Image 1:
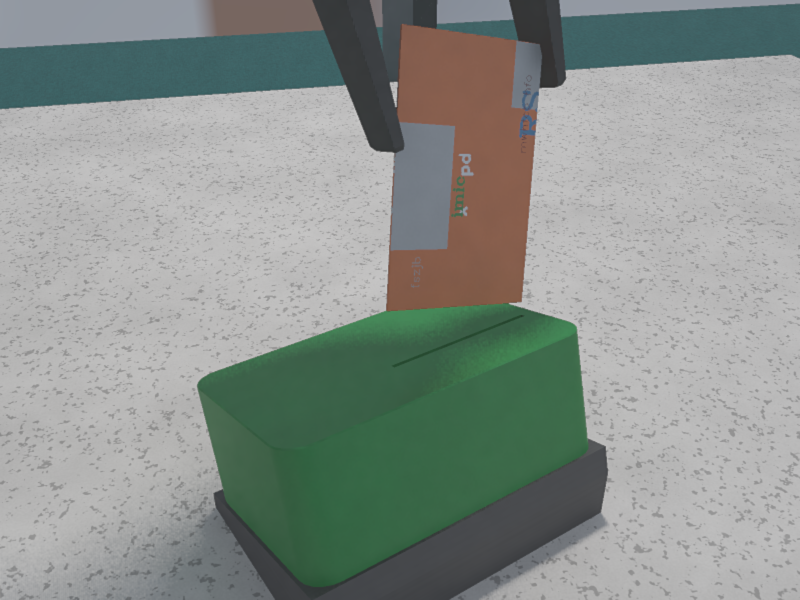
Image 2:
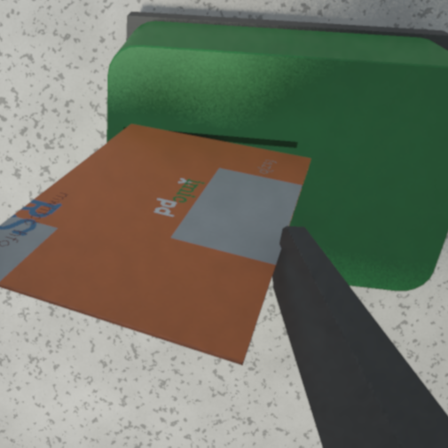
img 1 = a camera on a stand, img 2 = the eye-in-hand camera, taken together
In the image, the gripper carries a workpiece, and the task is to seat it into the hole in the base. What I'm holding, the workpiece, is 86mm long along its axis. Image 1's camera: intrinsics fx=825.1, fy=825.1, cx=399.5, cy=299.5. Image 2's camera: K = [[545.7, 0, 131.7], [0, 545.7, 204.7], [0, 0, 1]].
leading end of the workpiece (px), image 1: (457, 306)
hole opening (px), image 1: (460, 339)
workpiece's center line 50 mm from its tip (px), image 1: (467, 152)
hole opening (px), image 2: (208, 137)
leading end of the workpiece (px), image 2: (216, 141)
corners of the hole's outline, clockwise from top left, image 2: (124, 126), (297, 141), (295, 148), (124, 133)
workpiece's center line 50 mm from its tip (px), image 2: (156, 215)
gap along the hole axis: 14 mm
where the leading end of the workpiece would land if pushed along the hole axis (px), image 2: (216, 126)
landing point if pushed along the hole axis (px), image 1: (462, 344)
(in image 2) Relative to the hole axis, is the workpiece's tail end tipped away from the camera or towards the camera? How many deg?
towards, 1°
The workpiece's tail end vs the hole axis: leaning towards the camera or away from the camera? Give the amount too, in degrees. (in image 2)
towards, 1°
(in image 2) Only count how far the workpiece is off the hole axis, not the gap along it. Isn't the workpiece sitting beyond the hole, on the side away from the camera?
No
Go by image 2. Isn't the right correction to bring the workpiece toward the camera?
No
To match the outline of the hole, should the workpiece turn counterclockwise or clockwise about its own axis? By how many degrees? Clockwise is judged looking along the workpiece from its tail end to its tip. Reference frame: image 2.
counterclockwise, 1°
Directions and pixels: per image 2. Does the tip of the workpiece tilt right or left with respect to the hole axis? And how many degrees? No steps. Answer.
right, 14°
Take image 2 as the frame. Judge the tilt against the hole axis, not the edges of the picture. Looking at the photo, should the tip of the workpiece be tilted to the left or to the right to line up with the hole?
To the left.
